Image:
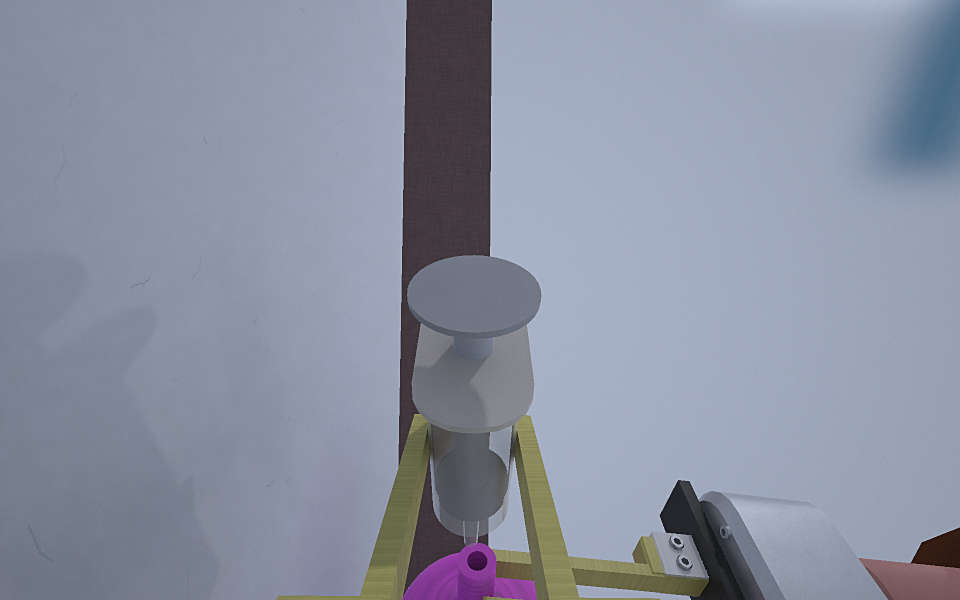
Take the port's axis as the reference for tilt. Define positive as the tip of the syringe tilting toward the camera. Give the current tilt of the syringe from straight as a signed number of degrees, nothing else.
-7.0
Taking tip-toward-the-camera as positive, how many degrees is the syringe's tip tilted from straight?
-7.0 degrees
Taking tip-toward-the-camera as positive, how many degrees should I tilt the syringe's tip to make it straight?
7.0 degrees
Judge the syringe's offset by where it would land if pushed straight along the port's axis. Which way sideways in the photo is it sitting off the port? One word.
left
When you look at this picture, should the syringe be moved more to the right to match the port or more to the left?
right
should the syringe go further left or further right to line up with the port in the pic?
further right
